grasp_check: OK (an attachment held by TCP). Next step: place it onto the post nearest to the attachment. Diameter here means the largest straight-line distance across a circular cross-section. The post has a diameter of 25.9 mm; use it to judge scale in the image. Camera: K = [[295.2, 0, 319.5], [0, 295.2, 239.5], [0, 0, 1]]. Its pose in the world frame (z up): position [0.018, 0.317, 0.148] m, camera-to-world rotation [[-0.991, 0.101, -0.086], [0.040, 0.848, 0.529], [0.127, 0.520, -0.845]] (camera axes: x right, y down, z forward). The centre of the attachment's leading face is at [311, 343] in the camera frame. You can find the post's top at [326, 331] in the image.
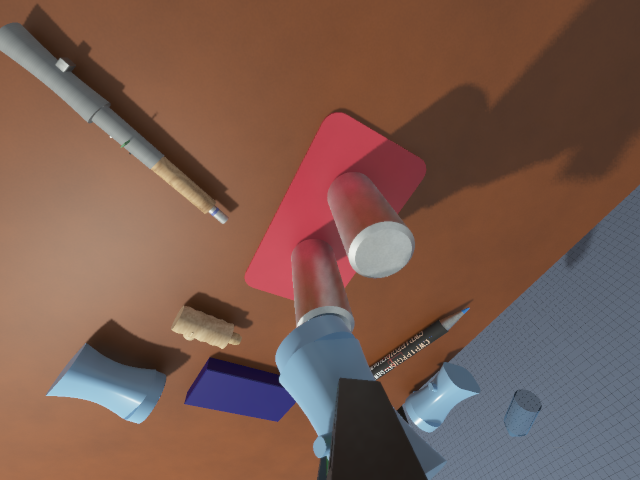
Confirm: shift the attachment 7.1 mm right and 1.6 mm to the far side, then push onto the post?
Not yet. Tilt the attachment's back end 20° left and 7° to the near side, pivoting on its leading end. Then make that move, and guide it straight on.
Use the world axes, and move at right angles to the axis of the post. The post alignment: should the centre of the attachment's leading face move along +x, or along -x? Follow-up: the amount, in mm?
-x, 7.2 mm
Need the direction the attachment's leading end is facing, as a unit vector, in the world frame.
[0.35, -0.10, -0.93]
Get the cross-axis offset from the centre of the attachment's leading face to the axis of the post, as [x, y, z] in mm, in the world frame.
[-7.2, 1.1, 0.0]
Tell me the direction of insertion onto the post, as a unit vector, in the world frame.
[0.00, 0.00, -1.00]
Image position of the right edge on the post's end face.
[351, 326]
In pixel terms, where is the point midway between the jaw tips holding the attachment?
[350, 409]
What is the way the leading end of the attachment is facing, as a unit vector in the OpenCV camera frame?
[-0.47, -0.53, 0.70]
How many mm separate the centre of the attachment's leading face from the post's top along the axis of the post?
6.3 mm
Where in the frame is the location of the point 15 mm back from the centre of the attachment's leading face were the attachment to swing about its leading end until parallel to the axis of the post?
[315, 376]
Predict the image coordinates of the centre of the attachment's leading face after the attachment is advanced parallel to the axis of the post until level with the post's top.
[309, 331]
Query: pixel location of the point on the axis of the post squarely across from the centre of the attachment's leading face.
[328, 342]
